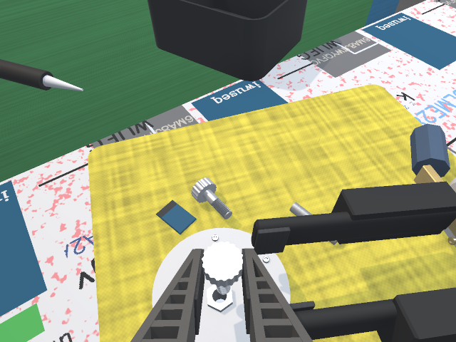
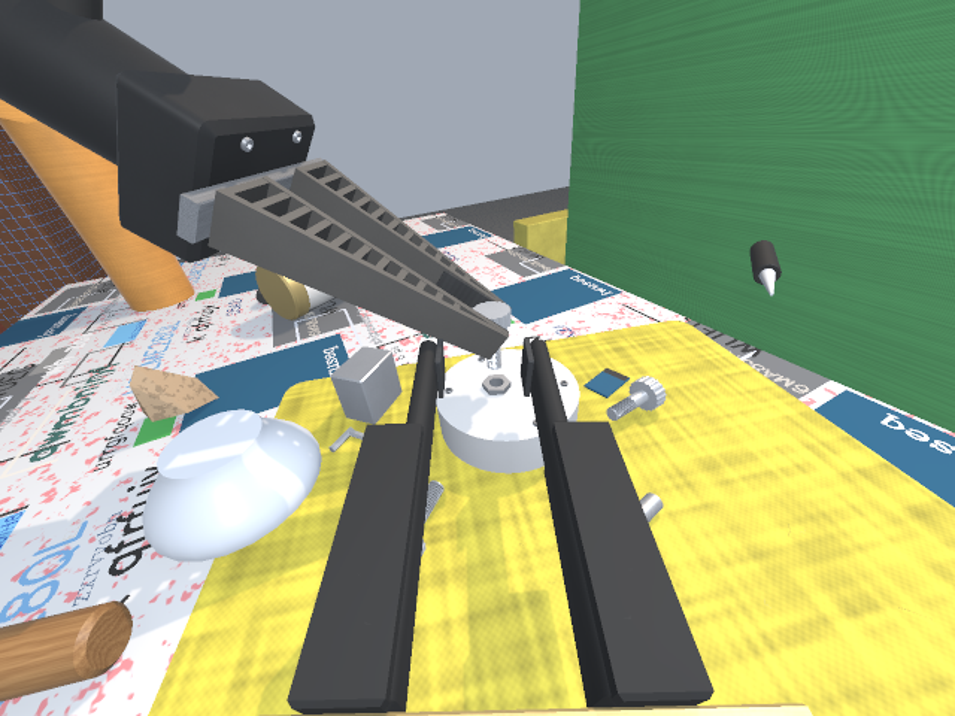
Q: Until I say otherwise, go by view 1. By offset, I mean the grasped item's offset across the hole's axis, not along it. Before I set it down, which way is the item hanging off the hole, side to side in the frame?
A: Right

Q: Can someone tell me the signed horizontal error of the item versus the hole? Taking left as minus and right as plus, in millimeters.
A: +2.6 mm

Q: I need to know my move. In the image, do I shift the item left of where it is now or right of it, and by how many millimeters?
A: Left of it, 2.6 mm
